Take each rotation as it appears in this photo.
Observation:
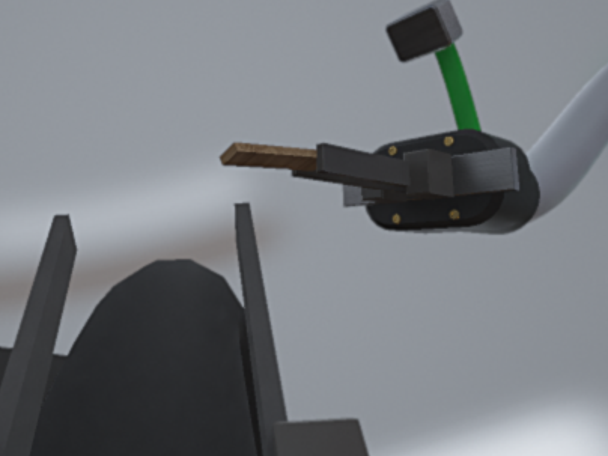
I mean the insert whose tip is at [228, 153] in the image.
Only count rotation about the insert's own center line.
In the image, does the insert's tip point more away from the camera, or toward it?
Toward
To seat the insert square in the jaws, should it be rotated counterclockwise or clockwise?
Clockwise
